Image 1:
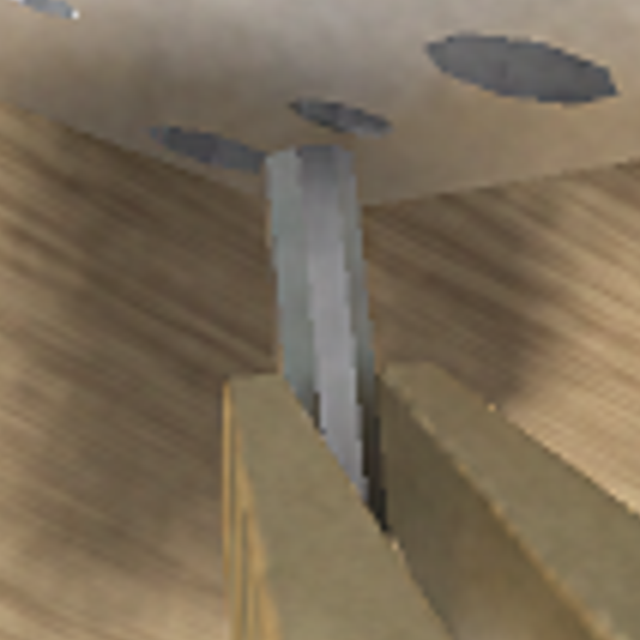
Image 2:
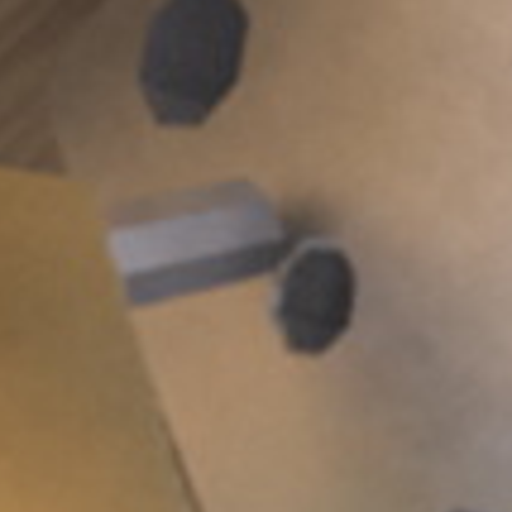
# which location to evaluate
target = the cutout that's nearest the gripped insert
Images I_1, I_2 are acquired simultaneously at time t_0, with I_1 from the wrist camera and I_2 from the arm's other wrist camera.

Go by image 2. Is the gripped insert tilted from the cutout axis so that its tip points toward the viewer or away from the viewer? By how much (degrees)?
1° away

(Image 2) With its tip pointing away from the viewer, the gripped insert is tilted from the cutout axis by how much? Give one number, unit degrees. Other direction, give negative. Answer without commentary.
1

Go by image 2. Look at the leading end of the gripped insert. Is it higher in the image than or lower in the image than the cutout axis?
Higher

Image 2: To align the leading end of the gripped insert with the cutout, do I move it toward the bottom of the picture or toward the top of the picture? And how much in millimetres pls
3.2 mm down

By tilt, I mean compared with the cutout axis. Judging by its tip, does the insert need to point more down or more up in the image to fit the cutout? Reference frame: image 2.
down

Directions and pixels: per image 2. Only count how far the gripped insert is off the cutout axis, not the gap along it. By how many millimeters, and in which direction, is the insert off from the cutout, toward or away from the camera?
5.3 mm away from the camera

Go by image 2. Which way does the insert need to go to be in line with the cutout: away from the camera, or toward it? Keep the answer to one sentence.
It needs to go toward the camera.
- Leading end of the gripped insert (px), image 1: [305, 160]
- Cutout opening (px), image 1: [342, 118]
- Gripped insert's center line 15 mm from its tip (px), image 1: [324, 353]
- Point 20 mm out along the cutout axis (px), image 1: [265, 384]
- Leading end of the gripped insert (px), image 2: [247, 228]
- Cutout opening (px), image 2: [312, 297]
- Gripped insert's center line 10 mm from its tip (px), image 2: [134, 254]
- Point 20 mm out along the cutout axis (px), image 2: [88, 235]
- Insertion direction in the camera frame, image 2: [0.74, 0.35, 0.57]
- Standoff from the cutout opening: 2.3 mm
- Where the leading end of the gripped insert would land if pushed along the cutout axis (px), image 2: [271, 235]
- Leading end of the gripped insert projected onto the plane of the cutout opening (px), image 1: [314, 131]
